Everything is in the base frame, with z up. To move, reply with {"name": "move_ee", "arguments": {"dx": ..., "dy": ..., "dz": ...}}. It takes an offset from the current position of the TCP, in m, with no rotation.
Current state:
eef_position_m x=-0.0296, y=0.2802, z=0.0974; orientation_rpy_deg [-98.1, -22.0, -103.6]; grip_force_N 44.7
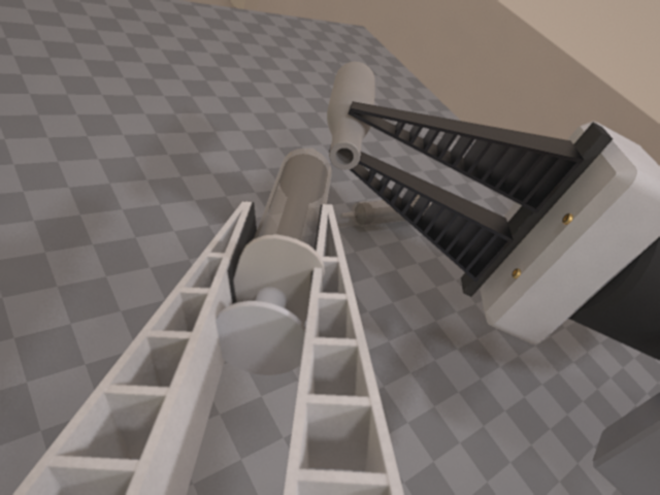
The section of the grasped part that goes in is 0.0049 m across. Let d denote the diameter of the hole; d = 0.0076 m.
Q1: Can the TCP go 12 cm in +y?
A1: {"name": "move_ee", "arguments": {"dx": 0.0000, "dy": 0.1200, "dz": 0.0000}}
